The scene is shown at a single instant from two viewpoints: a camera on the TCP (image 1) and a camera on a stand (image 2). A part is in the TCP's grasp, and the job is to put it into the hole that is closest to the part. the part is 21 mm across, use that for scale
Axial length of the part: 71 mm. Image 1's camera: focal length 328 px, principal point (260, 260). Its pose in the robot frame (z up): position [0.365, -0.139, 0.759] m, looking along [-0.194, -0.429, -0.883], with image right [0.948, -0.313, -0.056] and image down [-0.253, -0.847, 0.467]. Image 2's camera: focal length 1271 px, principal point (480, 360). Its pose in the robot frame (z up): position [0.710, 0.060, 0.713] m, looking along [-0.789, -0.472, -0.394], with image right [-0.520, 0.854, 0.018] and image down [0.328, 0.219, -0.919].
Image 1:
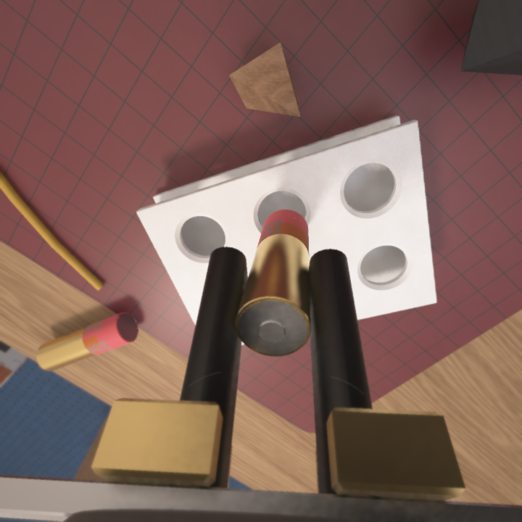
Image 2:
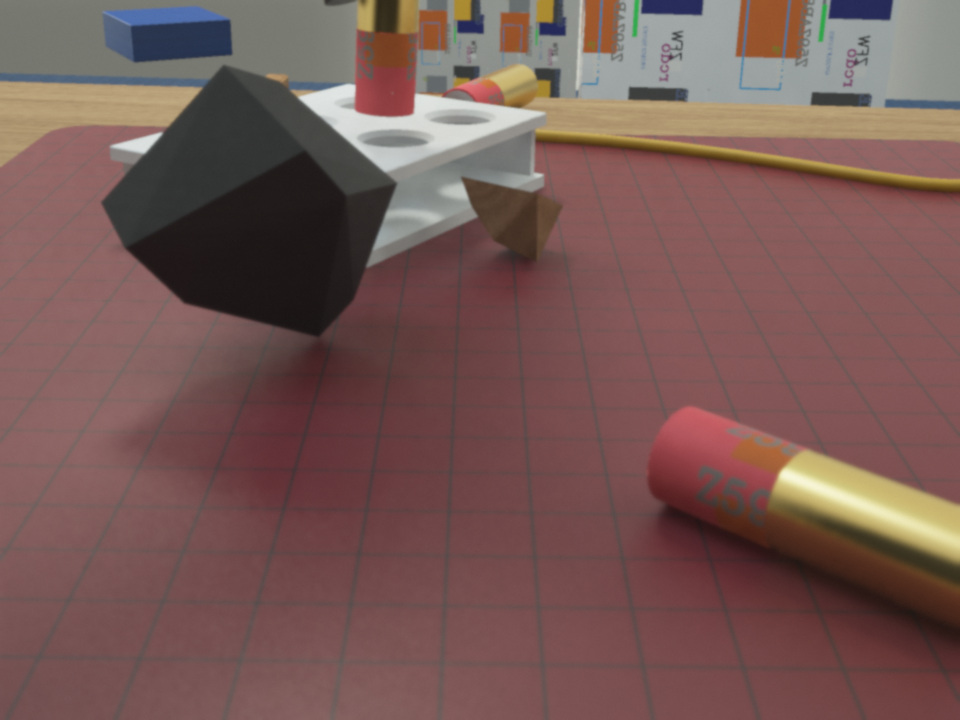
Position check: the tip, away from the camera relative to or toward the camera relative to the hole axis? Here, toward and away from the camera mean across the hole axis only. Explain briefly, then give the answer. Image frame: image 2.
Image 2: tip at (384, 112), hole at (395, 138)
Image 1: tip at (285, 230), hole at (281, 216)
Let g be the gap along the axis, d the offset away from image 2's camera, and s the offset to the right in image 2
s ≈ -3.9 mm
In image 2 it looks 8.8 mm out along the axis: 0.97 g + 0.23 d = 8.8
In image 1 it looks 6.8 mm out along the axis: 0.34 g + 0.74 d - 0.58 s = 6.8
Solving: g = 8.5 mm, d = 2.2 mm
Answer: away
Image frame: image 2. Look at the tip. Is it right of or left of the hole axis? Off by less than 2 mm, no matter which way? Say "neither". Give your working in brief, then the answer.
Tip at (384, 112), hole at (395, 138)
Gap along the axis ≈ 8.5 mm
Pushed straight in, it lands at (384, 136)
Its miss has a component of 11.2 px left
Scale that way ≈ 2.86 px/mm
Offset = 11.2 / 2.86 = 3.9 mm
Answer: left
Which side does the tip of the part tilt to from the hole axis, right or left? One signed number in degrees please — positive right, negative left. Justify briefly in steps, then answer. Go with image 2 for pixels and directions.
Tip at (384, 112)
30 mm back along its center line: (387, 23)
If it were straight, that would be at (383, 24)
The difference has a component of 4.2 px right
At about 2.95 px/mm, that's 4.2 / 2.95 = 1.4 mm
Its back end leans asin(1.4 / 30) = 3° that way, so its tip points left
Answer: -3
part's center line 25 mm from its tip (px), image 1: (282, 255)
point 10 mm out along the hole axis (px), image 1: (281, 223)
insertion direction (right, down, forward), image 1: [0.06, -0.47, 0.88]
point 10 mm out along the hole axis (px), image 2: (395, 109)
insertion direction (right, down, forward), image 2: [-0.02, 0.92, 0.39]
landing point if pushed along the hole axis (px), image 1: (285, 224)
